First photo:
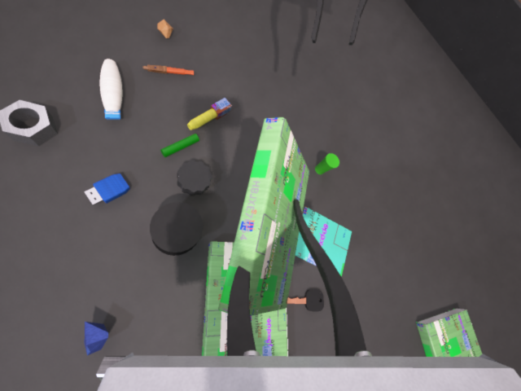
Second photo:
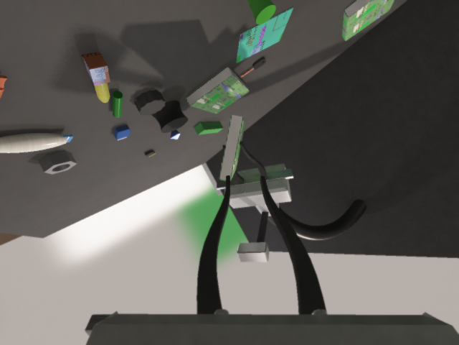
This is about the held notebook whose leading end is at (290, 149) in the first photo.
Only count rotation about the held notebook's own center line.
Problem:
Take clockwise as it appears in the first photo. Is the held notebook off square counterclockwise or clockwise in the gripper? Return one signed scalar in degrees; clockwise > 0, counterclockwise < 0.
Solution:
-24
